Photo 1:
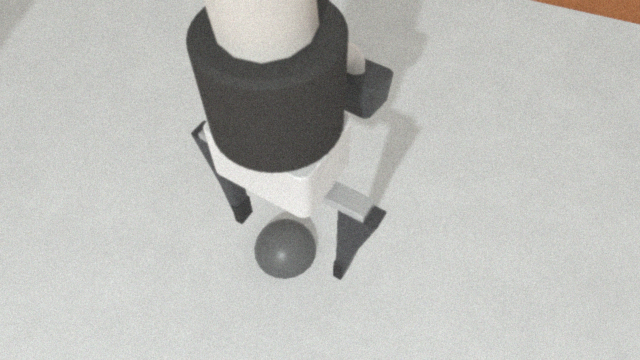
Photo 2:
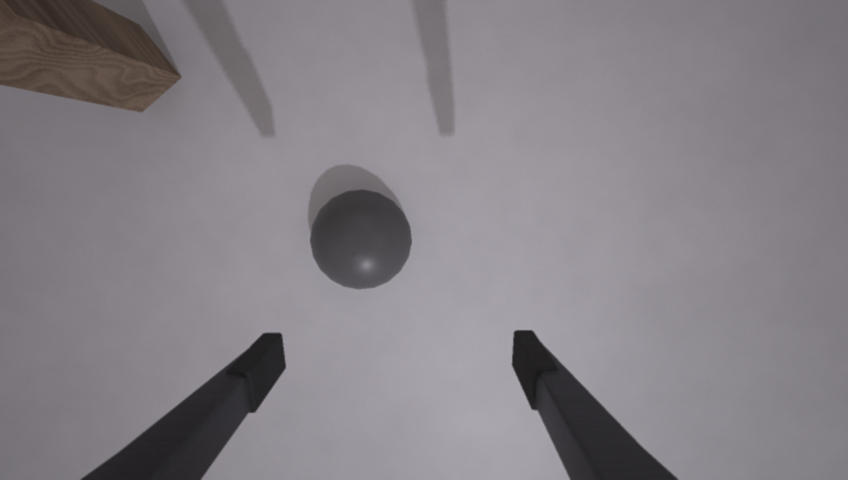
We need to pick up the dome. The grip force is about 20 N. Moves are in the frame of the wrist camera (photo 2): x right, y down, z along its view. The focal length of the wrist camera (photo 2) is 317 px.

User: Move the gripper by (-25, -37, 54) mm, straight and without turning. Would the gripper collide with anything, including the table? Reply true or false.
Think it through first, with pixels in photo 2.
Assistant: Path of the gripper's tip: (398, 349) to (360, 246)
Height above the table: 82 mm to 21 mm
Nothing is in the way.
Answer: false
